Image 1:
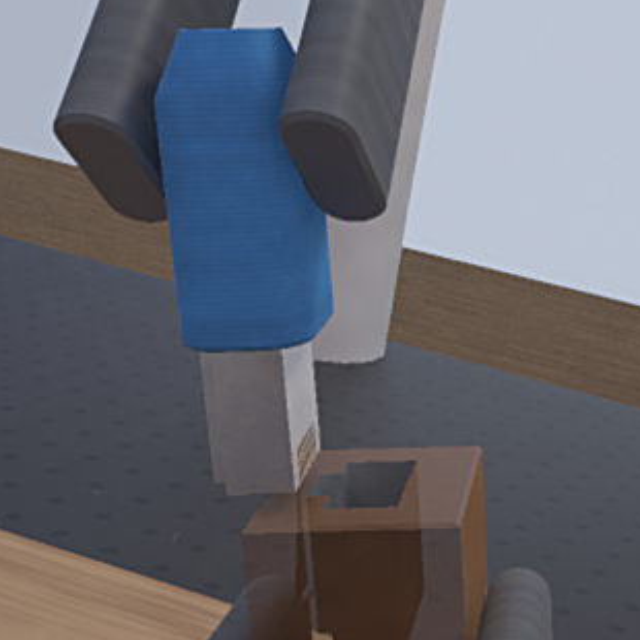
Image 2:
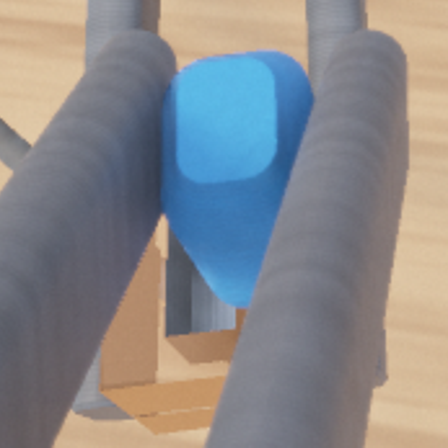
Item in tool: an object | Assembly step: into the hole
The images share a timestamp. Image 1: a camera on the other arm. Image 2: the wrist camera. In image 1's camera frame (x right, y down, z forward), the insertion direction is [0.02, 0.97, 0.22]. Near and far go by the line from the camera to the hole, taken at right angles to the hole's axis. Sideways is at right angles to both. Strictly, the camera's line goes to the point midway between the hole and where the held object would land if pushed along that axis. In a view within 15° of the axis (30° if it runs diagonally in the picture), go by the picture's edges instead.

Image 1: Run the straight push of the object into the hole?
No. Shift the object 9 mm to the right and 3 mm nearer to the camera. Then guide it straight in.
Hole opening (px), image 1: (371, 483)
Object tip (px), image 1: (276, 472)
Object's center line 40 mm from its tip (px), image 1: (236, 74)
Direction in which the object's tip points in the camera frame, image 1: [0.03, 0.97, 0.23]
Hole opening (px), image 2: (201, 270)
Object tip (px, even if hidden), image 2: (291, 260)
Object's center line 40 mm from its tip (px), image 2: (234, 135)
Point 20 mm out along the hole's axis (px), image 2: (164, 219)
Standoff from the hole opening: 1 mm
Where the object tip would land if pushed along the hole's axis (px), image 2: (292, 263)
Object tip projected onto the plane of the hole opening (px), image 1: (277, 484)
